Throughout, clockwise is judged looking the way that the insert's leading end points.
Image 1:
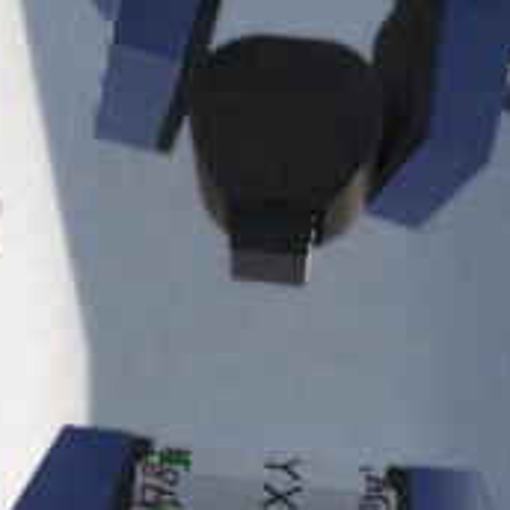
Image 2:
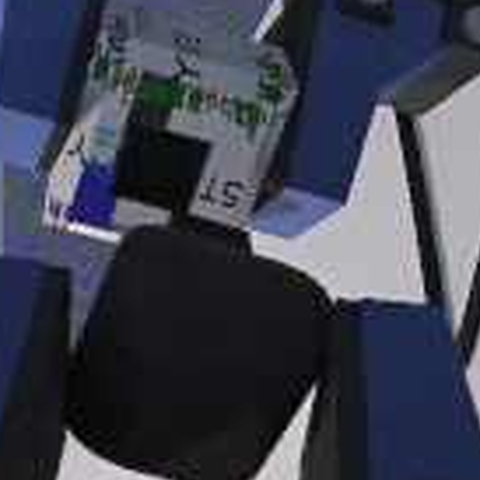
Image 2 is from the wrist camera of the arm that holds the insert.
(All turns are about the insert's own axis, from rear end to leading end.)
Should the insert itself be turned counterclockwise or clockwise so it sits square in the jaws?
counterclockwise
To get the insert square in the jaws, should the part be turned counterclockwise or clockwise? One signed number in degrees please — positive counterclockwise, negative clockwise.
16
